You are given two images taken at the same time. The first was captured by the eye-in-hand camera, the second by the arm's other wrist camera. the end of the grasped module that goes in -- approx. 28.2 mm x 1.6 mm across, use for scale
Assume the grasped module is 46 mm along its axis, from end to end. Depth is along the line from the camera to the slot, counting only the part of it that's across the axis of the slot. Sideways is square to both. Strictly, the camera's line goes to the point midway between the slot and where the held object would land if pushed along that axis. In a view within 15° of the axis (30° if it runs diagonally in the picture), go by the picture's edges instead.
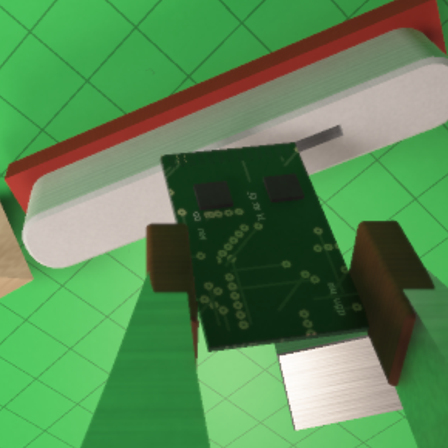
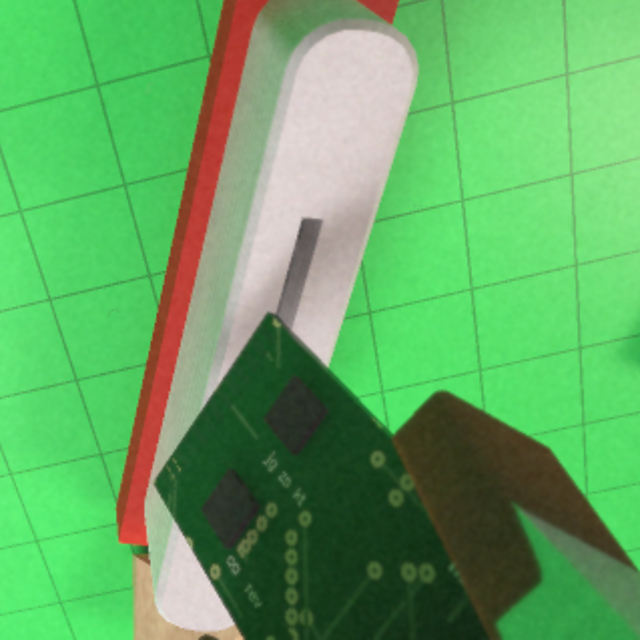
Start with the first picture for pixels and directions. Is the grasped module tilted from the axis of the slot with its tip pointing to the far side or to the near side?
Near side
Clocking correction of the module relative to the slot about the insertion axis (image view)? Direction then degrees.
CCW 23 deg
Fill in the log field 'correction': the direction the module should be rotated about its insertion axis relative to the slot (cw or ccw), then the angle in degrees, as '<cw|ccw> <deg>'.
ccw 23
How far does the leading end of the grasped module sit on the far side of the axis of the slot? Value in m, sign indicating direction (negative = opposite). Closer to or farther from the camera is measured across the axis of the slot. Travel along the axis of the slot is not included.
-0.009
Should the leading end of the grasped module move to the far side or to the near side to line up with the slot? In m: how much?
Far side, 0.009 m
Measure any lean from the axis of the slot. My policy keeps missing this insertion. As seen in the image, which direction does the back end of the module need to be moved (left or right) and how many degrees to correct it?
Left, 2 degrees
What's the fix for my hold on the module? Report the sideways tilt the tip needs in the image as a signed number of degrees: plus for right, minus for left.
2°
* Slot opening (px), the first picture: (276, 155)
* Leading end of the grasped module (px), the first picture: (227, 150)
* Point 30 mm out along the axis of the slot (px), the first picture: (304, 228)
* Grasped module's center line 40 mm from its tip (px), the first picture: (281, 311)
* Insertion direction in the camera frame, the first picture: [-0.02, -0.58, 0.81]
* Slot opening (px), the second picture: (285, 314)
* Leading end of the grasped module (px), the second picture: (212, 399)
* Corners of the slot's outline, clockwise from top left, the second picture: (302, 217), (323, 219), (271, 402), (251, 400)
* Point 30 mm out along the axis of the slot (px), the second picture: (355, 476)
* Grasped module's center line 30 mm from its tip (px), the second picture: (355, 590)
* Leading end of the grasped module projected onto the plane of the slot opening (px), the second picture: (202, 360)
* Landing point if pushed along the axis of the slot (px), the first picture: (223, 133)
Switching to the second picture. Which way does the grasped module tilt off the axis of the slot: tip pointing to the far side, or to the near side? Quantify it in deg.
Near side, 9 degrees
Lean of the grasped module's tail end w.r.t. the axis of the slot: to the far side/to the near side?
Far side
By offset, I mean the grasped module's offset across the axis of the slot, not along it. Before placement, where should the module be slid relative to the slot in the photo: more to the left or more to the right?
It should be slid more to the right.
